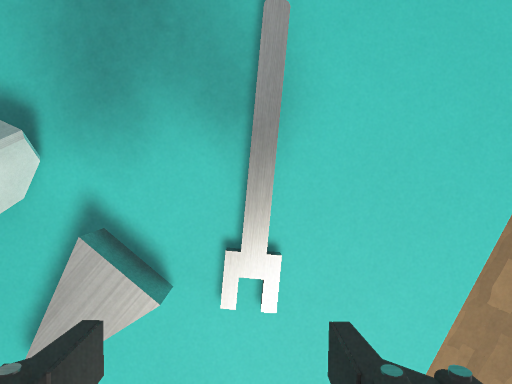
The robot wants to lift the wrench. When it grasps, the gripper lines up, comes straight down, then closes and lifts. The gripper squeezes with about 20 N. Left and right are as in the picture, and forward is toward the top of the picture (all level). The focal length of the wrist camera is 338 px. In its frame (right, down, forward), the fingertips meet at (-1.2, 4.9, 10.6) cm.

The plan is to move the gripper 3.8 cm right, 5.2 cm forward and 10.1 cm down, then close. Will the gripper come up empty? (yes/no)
no

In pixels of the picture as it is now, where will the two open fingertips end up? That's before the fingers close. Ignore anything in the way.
(237, 178) and (352, 179)

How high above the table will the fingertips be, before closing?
0.3 cm

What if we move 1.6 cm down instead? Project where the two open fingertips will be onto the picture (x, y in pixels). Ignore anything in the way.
(123, 324) and (317, 326)

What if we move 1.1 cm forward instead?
(103, 314) and (328, 315)

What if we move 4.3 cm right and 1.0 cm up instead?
(241, 363) and (484, 364)

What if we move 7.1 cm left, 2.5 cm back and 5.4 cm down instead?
(4, 342) and (153, 343)

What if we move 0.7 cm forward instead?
(103, 325) and (328, 326)

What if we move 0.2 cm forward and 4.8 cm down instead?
(149, 288) and (304, 290)

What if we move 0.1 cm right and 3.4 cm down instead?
(141, 305) and (311, 306)
